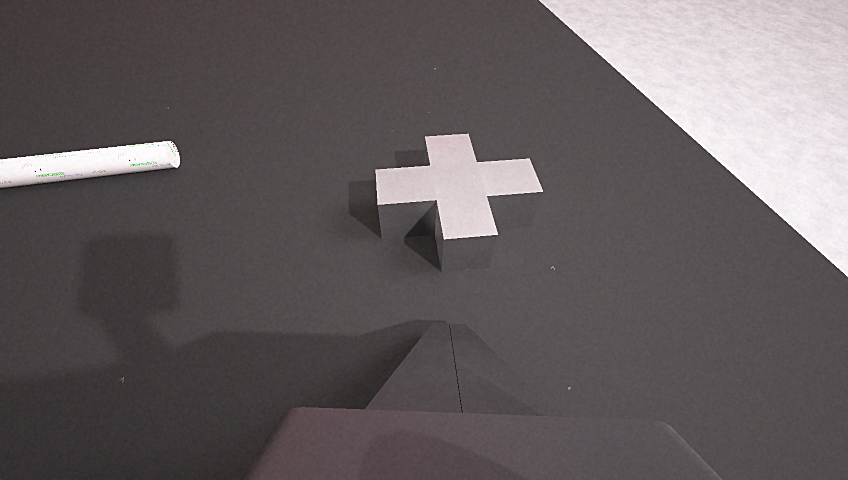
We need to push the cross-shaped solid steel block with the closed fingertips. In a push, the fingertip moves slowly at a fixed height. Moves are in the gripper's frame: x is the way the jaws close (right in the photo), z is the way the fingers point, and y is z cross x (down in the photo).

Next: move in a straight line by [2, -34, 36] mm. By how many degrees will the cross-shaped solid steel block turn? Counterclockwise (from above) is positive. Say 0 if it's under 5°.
0
